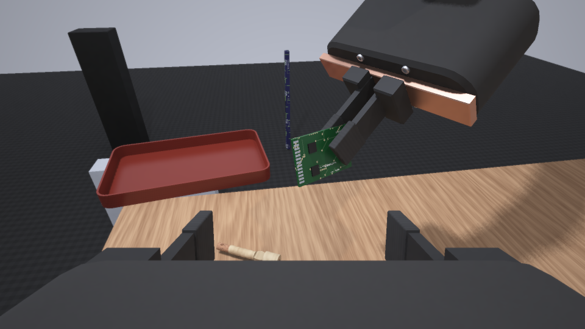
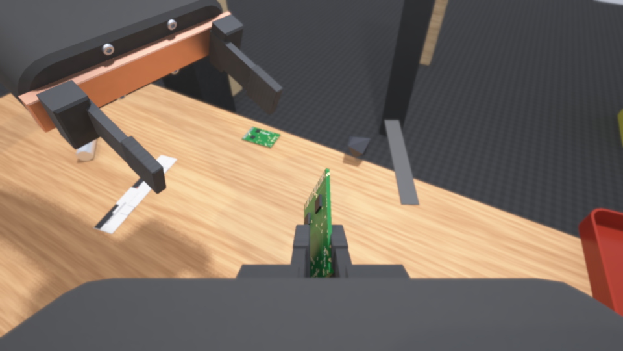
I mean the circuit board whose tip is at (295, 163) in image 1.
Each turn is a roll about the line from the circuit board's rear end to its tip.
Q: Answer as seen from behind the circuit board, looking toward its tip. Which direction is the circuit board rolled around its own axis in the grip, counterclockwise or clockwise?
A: clockwise

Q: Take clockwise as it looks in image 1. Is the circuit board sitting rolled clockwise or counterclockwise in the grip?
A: counterclockwise

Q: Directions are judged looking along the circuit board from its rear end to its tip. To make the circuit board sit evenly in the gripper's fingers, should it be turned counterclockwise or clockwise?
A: counterclockwise
